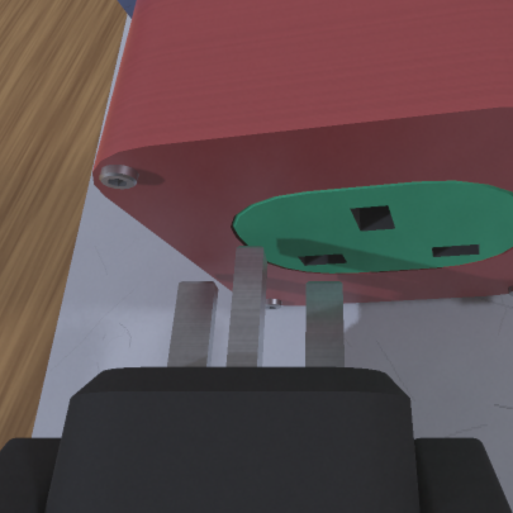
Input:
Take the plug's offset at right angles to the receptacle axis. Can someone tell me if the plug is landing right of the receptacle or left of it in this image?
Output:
It's landing left of it.
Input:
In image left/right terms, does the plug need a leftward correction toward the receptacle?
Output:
No
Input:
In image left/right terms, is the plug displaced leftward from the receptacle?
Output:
Yes
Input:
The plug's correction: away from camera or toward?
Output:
Toward the camera.
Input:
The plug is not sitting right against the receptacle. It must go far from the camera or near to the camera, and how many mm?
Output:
Near to the camera, by 8.7 mm.
